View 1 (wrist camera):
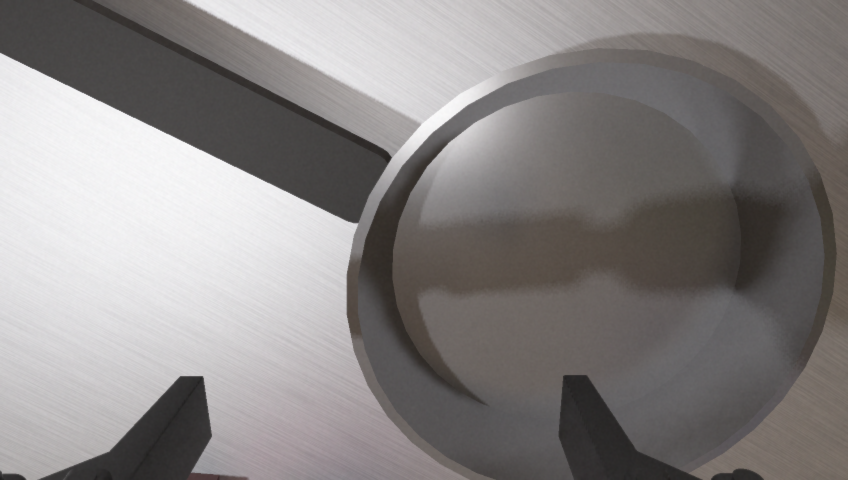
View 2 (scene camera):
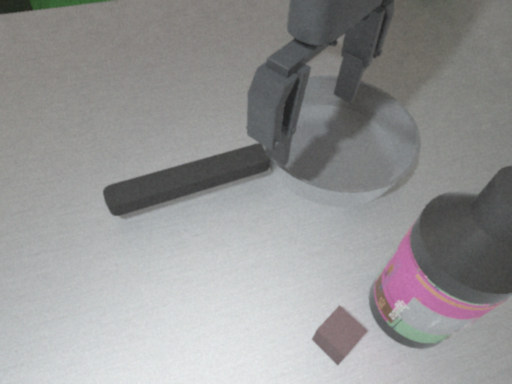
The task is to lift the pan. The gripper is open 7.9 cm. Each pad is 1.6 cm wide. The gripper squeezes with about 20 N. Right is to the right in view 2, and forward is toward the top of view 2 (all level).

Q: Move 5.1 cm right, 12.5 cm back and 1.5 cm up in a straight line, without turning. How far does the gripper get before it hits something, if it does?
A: About 10.9 cm
